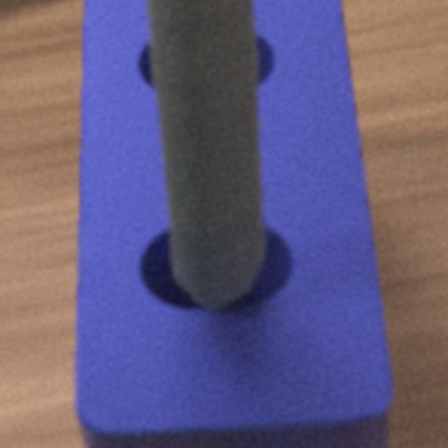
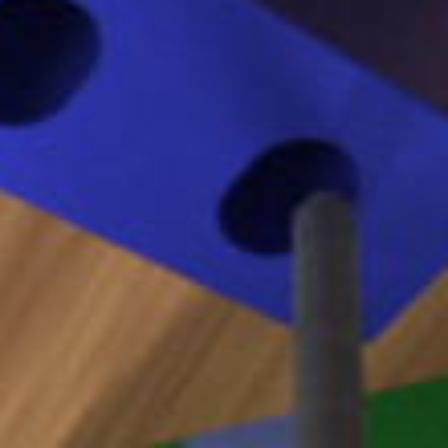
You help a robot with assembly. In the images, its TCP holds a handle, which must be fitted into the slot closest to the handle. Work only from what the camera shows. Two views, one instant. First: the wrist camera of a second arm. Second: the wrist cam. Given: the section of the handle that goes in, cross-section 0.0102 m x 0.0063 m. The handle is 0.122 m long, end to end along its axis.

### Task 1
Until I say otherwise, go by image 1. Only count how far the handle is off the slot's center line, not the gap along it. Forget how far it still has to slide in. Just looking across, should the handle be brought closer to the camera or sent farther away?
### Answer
farther away
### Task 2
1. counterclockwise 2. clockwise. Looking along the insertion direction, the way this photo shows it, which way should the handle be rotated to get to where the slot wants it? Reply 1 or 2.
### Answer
2
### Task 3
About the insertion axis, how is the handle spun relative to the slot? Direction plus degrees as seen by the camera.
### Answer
CCW 37°
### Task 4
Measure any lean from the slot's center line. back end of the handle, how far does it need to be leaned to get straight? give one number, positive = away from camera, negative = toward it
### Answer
-10°
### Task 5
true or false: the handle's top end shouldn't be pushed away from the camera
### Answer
true
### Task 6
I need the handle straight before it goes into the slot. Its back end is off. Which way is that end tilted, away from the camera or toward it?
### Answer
Away from the camera.
